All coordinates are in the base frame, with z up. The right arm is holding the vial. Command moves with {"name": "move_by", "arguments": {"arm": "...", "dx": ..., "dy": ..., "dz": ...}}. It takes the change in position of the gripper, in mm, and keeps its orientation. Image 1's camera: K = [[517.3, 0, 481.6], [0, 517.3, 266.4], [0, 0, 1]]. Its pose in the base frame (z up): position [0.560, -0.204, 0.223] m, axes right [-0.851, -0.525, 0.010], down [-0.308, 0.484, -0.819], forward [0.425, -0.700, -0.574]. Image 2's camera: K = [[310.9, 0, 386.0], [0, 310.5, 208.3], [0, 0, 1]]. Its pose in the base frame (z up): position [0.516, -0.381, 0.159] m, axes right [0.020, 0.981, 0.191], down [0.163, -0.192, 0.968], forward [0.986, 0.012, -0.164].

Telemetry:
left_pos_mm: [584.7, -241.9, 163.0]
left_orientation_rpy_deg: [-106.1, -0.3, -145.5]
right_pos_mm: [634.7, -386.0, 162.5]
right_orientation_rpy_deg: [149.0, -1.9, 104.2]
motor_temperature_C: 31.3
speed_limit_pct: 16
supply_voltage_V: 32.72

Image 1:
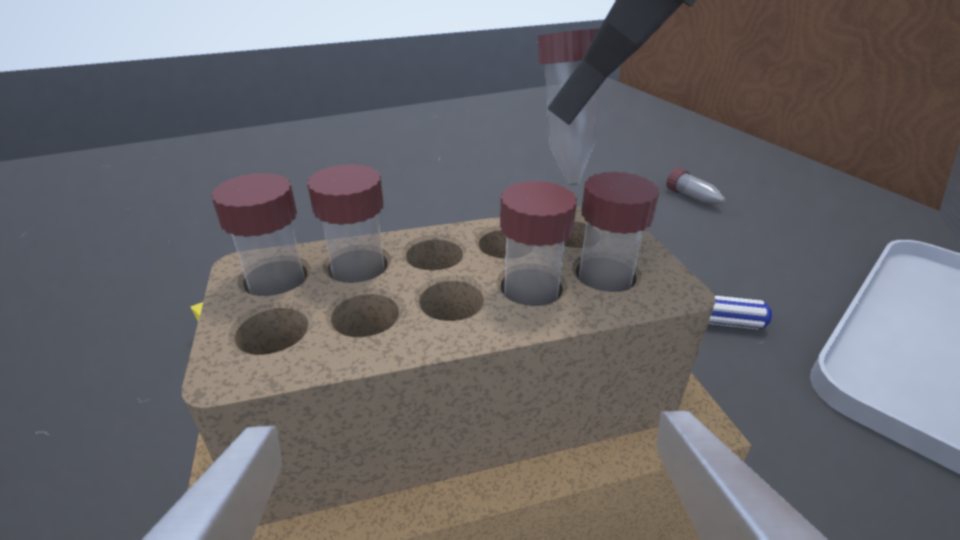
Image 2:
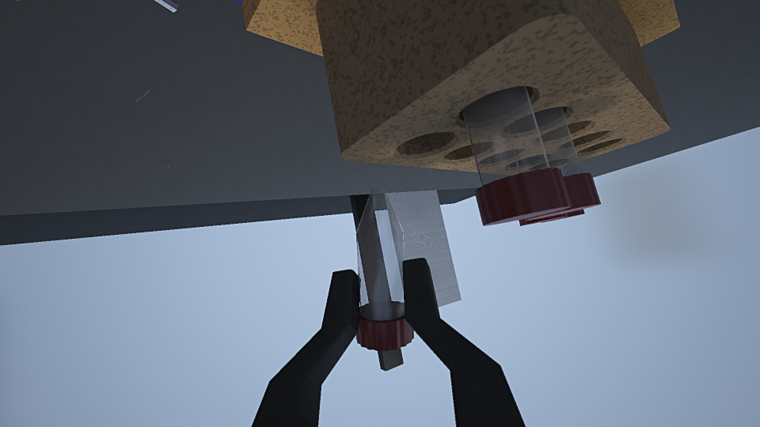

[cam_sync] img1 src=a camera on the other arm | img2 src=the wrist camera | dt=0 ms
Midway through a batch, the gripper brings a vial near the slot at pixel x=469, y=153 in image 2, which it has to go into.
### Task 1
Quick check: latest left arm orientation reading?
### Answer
[-106.1, -0.3, -145.5]
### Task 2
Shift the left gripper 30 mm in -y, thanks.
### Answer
{"name": "move_by", "arguments": {"arm": "left", "dx": 0.0, "dy": -30.0, "dz": 0.0}}
